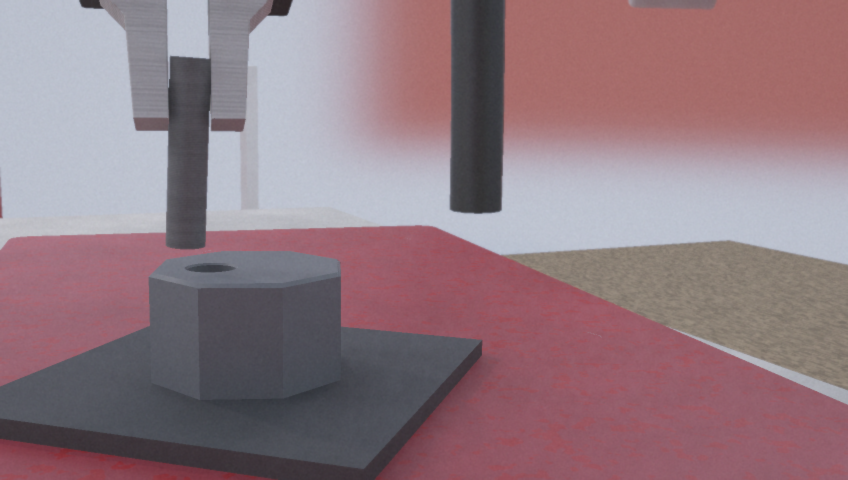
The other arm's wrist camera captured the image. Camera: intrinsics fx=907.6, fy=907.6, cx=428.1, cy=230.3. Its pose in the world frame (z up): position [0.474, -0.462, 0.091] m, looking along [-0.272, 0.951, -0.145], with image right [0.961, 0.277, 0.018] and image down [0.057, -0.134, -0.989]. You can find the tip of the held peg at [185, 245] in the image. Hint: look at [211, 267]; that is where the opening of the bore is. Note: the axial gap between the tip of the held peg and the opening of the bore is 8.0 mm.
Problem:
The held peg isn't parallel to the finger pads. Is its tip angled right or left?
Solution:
left

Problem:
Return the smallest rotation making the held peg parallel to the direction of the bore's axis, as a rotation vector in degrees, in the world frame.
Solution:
[-1, -3, 0]

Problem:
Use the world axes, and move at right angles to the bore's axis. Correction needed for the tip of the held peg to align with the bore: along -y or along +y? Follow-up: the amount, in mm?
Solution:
9.8 mm +y

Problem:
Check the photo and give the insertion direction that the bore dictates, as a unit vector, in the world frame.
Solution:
[0.00, 0.00, -1.00]

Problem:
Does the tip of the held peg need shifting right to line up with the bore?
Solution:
yes

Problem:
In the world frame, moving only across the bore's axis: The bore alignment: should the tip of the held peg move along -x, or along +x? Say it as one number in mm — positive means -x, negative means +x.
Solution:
-2.7

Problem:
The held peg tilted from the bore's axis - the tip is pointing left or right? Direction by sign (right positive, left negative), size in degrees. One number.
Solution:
-3

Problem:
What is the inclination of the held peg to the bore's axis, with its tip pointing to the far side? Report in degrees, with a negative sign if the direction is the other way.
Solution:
+2

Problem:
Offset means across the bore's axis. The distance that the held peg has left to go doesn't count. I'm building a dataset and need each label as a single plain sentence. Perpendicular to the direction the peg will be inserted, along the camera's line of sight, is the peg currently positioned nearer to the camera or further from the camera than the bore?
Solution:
It is positioned nearer to the camera.

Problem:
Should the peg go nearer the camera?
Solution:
No
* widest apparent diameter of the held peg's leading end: 40 px
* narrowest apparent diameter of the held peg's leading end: 8 px
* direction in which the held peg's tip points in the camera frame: [-0.07, 0.98, 0.17]
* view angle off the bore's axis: 79 deg
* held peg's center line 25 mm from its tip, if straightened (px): [183, 159]
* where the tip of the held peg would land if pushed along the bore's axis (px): [186, 272]
